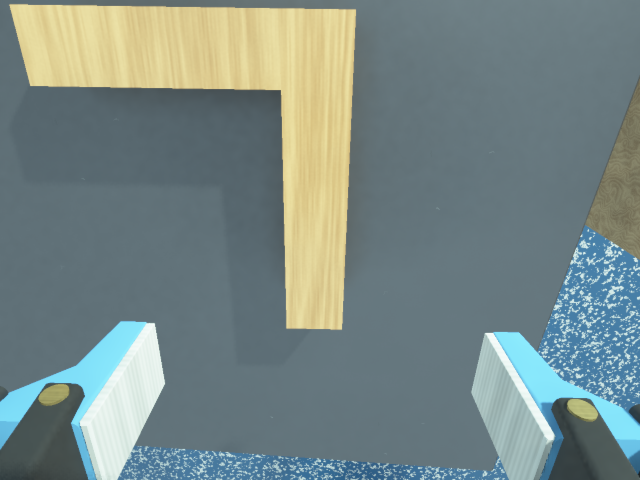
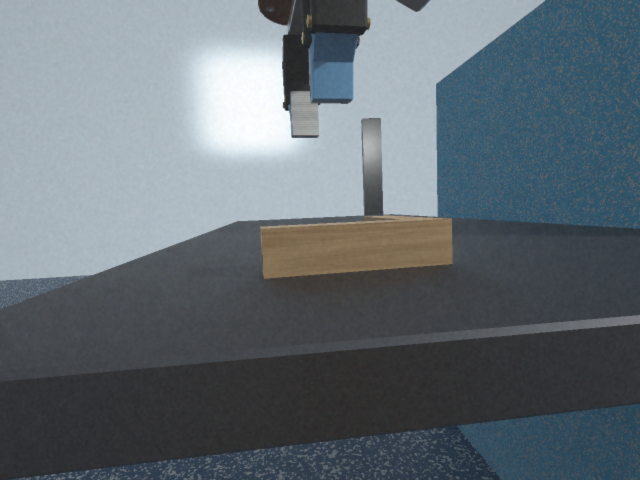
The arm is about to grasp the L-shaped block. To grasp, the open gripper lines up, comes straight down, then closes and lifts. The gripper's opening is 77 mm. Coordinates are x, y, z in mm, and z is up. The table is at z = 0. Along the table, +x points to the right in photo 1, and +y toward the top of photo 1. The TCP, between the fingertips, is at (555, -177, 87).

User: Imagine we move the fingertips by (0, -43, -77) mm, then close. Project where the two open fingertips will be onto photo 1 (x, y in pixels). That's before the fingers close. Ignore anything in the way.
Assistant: (237, 318) and (405, 323)

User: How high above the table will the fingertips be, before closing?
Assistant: 10 mm

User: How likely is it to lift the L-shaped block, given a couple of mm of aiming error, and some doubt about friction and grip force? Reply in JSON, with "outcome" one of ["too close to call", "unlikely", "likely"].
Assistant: {"outcome": "too close to call"}

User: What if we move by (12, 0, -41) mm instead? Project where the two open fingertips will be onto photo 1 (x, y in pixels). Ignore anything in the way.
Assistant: (241, 273) and (472, 280)

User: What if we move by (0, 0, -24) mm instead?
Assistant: (190, 301) and (450, 308)

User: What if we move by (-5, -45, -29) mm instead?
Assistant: (198, 402) and (416, 409)
